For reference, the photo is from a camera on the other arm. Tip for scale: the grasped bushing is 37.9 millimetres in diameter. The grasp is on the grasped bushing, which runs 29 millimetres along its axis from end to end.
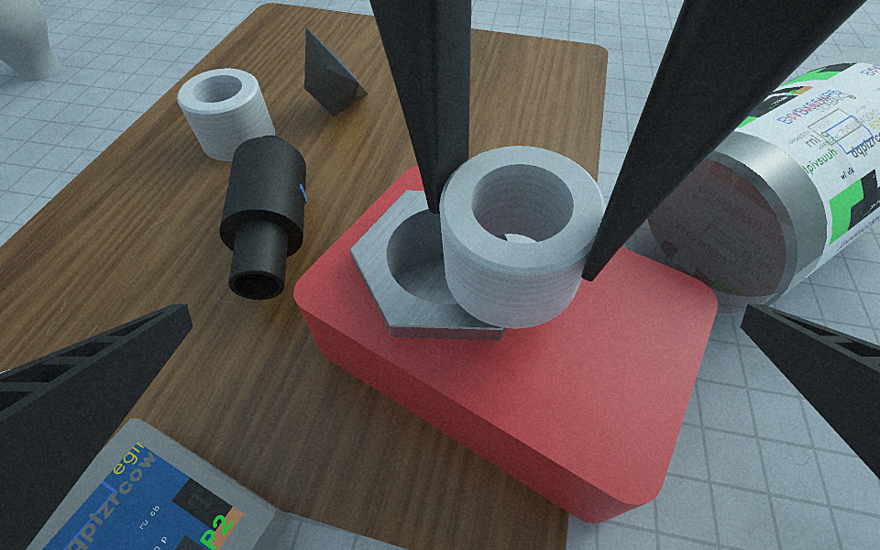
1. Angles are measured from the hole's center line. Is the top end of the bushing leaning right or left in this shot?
Left.

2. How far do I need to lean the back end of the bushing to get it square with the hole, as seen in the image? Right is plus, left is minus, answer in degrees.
3°

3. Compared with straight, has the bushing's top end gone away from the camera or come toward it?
Toward

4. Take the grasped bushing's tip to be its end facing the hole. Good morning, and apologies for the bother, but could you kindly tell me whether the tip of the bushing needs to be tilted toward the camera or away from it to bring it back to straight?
Toward

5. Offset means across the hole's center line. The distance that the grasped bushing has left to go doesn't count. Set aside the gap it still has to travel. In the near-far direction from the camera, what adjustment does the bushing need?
Move it farther from the camera.

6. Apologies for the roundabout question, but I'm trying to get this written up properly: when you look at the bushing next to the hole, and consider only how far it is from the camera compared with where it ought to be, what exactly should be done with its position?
Move it farther from the camera

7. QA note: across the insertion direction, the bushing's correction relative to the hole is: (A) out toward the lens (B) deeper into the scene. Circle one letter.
B

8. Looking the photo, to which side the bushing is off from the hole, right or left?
Right

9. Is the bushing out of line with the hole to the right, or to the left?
right

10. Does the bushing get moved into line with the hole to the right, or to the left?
left
